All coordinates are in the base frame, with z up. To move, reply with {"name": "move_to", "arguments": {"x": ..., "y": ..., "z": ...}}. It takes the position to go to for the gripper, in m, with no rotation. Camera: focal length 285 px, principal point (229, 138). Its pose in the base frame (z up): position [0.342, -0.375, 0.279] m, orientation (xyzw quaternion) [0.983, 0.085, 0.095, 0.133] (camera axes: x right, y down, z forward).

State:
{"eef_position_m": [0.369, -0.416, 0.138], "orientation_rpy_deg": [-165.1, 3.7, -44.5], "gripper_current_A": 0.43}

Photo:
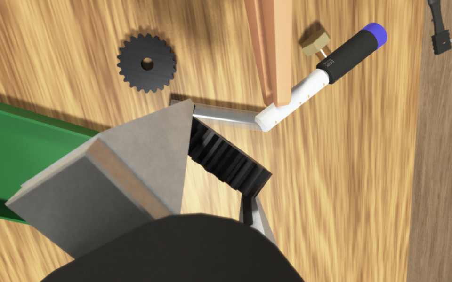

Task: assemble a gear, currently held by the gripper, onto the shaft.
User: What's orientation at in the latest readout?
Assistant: [-165.1, 3.7, -44.5]
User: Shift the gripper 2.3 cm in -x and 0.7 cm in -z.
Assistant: {"name": "move_to", "arguments": {"x": 0.346, "y": -0.416, "z": 0.131}}
